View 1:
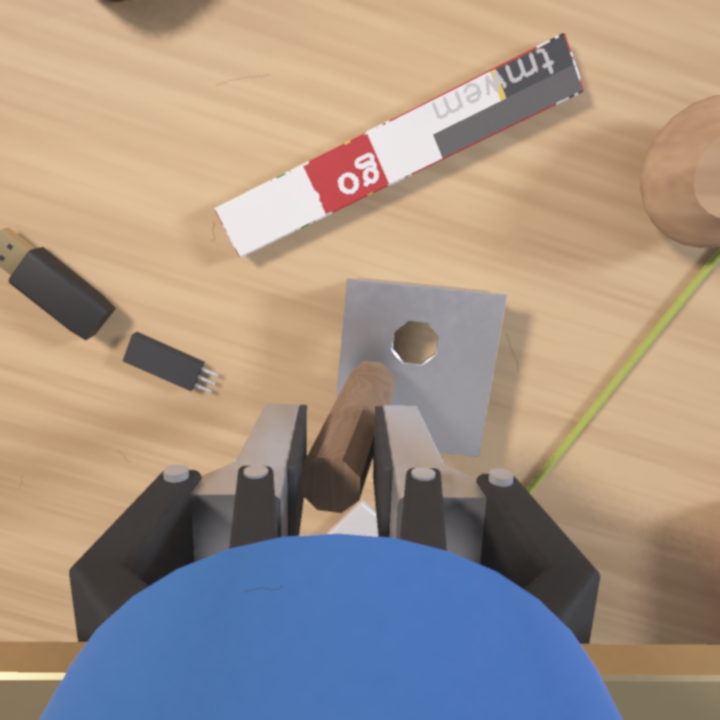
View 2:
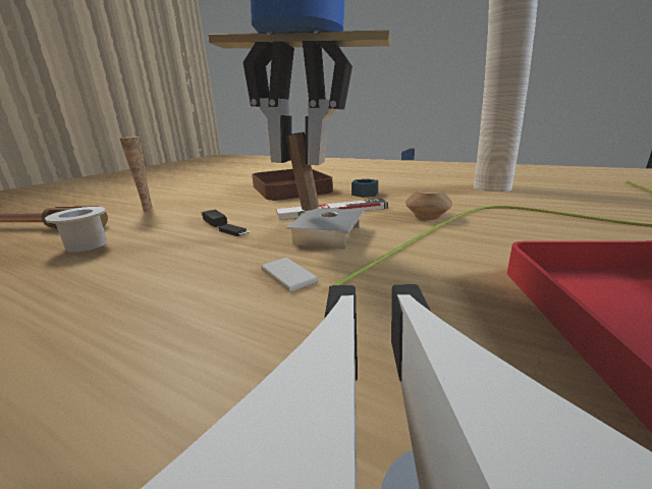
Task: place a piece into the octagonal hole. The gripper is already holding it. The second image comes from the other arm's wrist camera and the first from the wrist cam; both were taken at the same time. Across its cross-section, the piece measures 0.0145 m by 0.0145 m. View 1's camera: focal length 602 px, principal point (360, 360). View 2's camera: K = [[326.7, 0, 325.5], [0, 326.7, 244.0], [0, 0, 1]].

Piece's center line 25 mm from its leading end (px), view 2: (304, 180)
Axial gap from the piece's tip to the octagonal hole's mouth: 9.1 mm
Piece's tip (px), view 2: (310, 207)
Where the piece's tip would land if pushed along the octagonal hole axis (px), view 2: (311, 217)
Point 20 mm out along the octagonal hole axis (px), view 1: (418, 361)
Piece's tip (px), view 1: (372, 382)
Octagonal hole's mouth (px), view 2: (329, 214)
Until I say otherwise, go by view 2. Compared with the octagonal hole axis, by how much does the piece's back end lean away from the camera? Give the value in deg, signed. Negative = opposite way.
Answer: -1
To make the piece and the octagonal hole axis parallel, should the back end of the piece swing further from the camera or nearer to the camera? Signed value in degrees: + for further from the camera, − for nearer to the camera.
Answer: 1
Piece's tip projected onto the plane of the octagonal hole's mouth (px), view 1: (372, 373)
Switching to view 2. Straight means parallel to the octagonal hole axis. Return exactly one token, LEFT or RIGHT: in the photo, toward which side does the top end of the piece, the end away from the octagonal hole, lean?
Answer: LEFT
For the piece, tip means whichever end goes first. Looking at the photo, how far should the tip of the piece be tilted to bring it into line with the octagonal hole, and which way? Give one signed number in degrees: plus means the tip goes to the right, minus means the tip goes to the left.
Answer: -8°
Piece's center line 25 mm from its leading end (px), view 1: (358, 415)
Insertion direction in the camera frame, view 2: [0.04, 0.92, 0.38]
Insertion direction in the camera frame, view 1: [0.04, -0.31, 0.95]
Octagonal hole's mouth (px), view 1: (415, 343)
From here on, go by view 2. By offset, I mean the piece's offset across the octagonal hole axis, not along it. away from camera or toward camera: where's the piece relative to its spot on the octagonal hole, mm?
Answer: toward camera, 7.1 mm
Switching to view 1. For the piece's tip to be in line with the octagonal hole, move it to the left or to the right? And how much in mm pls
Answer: Right, 14.7 mm
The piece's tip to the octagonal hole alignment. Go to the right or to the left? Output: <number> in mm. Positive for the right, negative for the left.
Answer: 14.7
